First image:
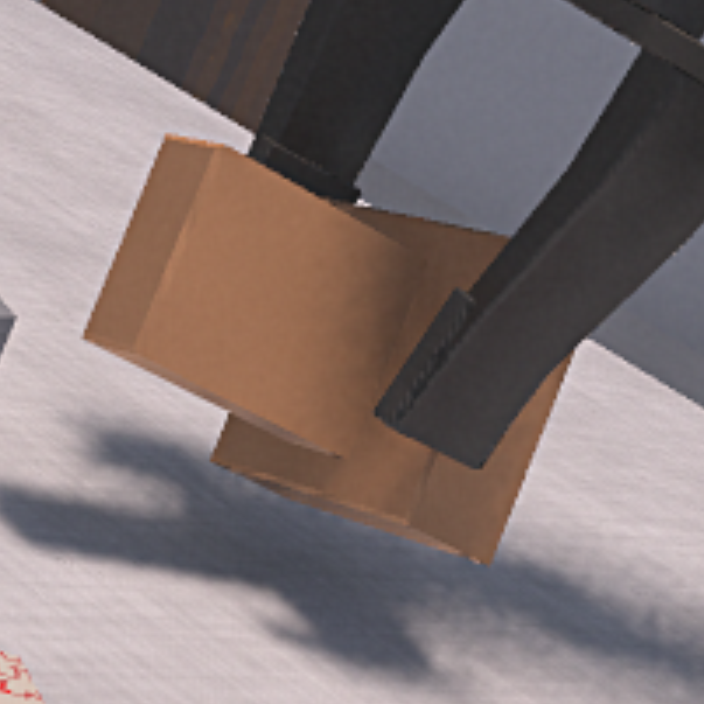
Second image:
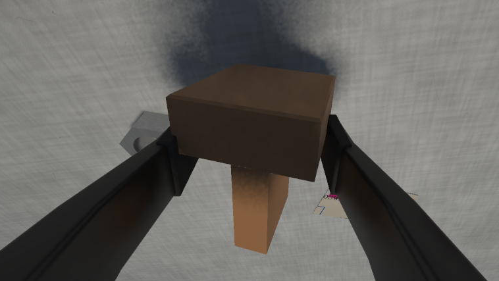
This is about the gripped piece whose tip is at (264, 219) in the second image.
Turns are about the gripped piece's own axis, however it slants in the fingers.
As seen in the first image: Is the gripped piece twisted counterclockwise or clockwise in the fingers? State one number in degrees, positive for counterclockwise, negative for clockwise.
18
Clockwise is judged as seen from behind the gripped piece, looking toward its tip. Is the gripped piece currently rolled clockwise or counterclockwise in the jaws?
clockwise
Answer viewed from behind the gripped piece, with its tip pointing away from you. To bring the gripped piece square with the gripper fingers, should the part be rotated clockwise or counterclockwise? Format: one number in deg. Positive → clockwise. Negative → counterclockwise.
-18
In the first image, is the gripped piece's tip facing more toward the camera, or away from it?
toward
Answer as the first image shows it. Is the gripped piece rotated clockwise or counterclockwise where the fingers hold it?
counterclockwise
